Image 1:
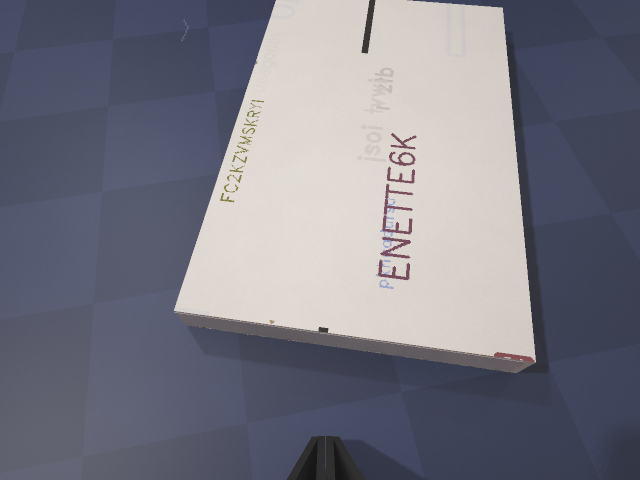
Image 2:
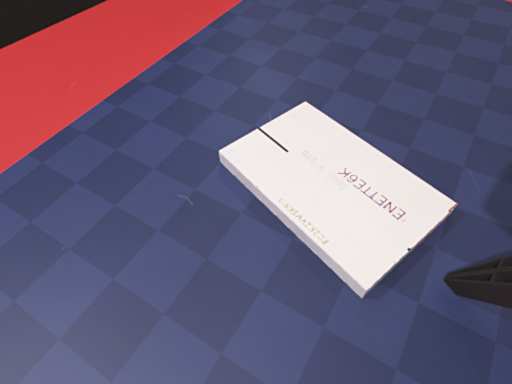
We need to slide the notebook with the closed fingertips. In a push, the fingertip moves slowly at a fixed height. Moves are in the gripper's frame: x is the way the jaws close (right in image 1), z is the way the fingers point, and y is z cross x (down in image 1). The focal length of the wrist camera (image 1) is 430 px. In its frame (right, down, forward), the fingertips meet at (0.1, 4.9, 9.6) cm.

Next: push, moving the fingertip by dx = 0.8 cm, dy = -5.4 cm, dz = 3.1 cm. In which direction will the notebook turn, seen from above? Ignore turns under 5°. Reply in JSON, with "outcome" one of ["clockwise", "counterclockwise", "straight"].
{"outcome": "straight"}
